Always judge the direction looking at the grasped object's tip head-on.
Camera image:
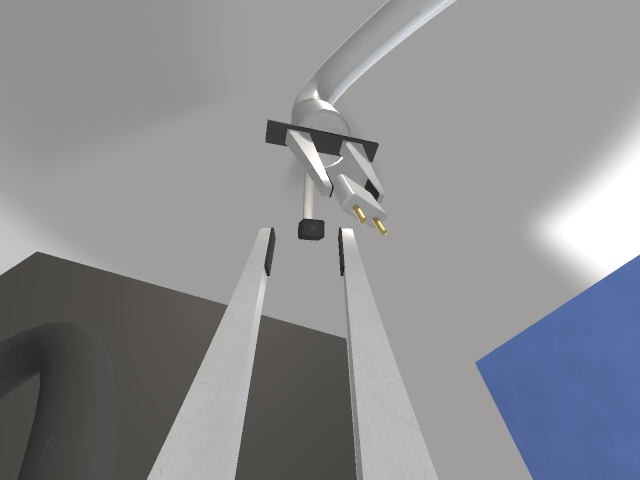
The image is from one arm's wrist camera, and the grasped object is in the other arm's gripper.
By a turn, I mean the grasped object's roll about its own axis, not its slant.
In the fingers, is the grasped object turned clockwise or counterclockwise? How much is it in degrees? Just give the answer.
clockwise, 23°
